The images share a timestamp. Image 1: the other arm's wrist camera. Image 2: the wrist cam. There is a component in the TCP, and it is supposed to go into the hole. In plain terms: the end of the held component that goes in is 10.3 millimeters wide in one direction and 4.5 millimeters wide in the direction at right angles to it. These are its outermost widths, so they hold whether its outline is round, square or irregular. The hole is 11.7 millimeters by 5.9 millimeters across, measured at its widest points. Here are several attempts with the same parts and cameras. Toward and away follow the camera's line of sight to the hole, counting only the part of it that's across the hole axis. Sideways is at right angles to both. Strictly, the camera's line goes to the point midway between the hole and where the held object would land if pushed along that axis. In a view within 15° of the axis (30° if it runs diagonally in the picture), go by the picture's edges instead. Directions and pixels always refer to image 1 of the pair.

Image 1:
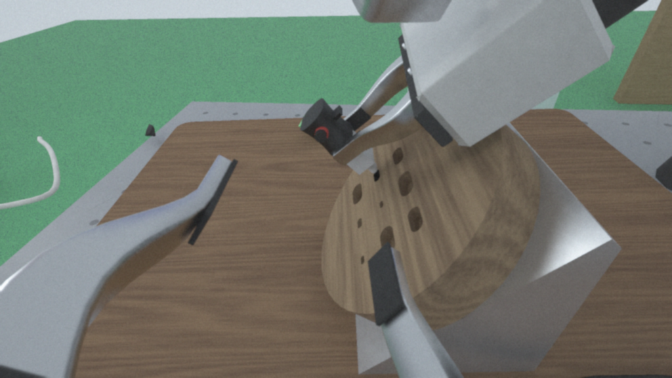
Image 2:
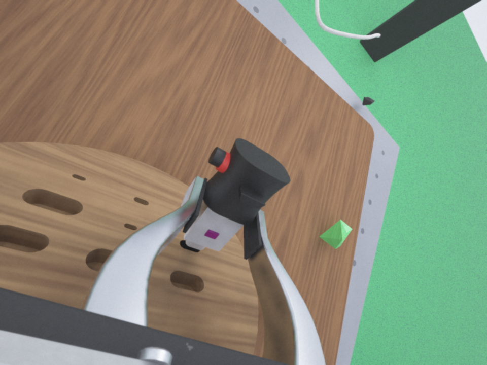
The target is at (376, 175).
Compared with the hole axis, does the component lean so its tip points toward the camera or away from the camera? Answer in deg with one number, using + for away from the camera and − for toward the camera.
3

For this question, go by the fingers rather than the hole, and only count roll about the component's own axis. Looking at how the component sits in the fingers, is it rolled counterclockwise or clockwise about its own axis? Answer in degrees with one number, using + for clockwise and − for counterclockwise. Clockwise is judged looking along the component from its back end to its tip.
-5

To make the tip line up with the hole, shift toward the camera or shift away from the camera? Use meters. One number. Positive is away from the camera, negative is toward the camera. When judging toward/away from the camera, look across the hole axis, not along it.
0.002
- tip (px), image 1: (374, 168)
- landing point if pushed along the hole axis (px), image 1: (380, 172)
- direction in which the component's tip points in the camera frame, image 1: [0.71, 0.55, 0.44]

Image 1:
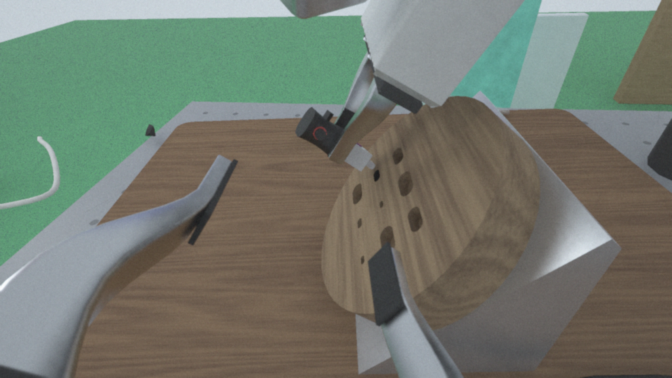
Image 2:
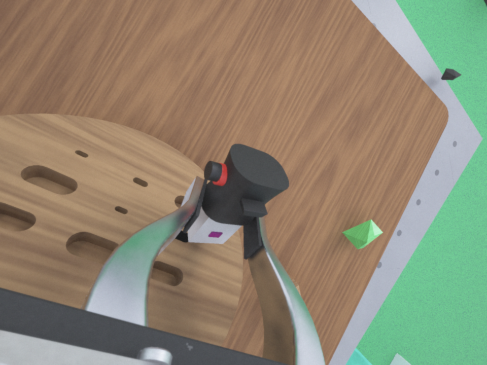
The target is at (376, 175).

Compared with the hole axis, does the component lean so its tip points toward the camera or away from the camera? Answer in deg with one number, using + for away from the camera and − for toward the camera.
2

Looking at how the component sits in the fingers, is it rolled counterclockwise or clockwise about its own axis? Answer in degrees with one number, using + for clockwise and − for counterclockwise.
-20

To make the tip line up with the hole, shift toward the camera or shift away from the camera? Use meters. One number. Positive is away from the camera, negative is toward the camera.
-0.008
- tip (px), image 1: (371, 165)
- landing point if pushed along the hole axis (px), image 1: (375, 168)
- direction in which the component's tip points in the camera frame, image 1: [0.79, 0.46, 0.41]

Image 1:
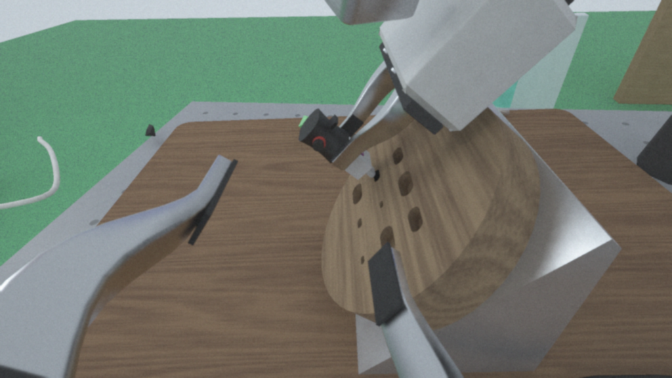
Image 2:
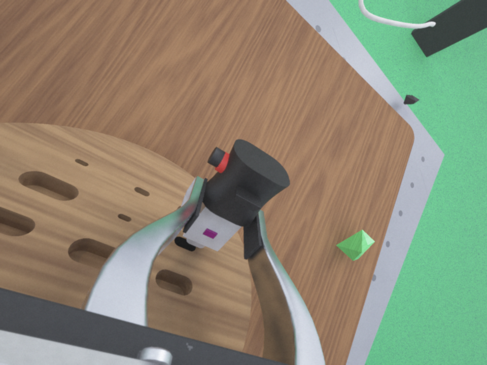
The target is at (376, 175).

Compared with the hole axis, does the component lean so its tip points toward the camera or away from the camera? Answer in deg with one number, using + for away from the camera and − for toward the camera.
3

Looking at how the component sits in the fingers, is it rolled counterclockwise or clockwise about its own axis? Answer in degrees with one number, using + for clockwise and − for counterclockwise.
1

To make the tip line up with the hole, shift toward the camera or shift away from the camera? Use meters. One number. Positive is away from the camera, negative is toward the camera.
-0.005
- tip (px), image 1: (372, 172)
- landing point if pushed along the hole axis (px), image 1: (374, 173)
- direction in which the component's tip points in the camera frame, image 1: [0.75, 0.51, 0.43]

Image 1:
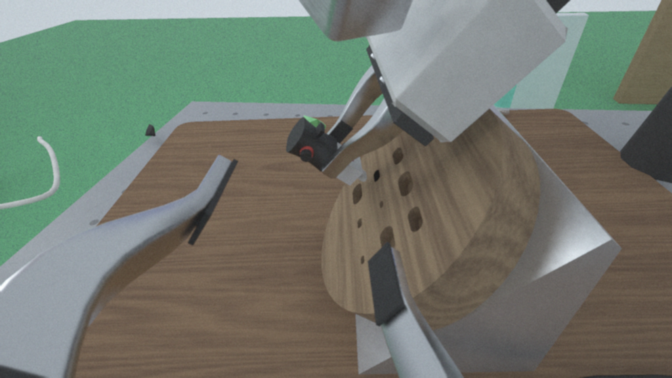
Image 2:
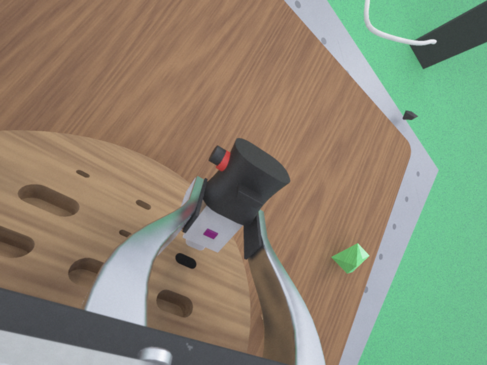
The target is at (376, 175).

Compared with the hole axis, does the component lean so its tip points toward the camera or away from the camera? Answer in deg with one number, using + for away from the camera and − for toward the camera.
3

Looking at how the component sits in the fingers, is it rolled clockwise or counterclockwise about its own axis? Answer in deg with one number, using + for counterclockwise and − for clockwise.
0

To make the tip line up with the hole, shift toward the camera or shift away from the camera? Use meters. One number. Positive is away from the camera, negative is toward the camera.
-0.003
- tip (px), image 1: (364, 176)
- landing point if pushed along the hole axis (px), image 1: (370, 181)
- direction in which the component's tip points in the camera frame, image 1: [0.78, 0.44, 0.43]

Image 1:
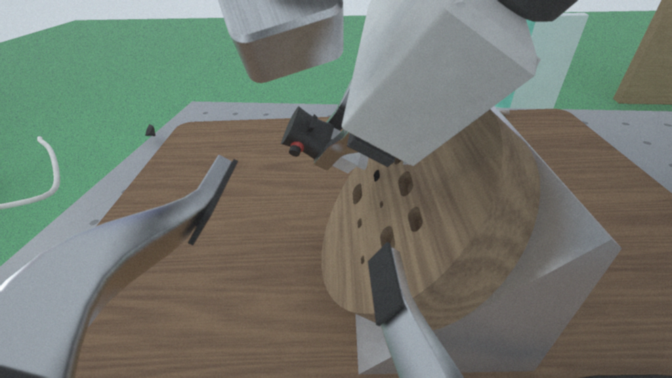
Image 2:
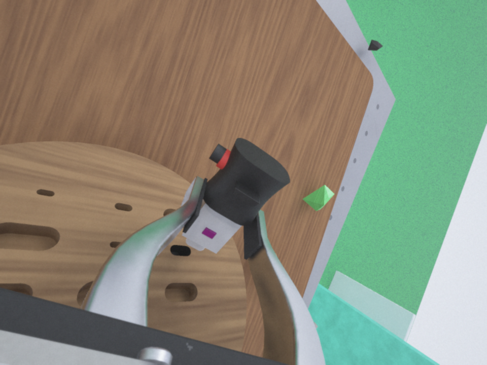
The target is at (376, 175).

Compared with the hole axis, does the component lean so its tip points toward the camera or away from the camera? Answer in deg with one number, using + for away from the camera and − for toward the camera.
-3

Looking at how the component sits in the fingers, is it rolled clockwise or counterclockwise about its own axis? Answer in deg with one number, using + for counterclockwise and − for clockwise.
-6
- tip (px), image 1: (365, 163)
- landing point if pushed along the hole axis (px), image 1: (378, 172)
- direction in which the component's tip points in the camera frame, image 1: [0.86, 0.40, 0.32]
